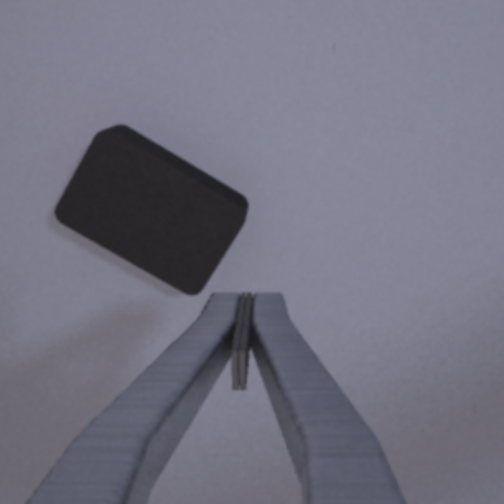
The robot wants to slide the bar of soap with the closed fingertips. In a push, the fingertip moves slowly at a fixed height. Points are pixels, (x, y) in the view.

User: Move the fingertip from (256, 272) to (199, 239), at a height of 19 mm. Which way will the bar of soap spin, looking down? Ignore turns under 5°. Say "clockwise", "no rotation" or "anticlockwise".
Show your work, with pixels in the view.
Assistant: In the view, it goes mostly left.
The center of mass is at (155, 208). Projected to the push's height, it's at (152, 212).
The push's line passes through the center of mass.
Pushing left, through the center of mass, slides it with almost no turn.
Answer: no rotation
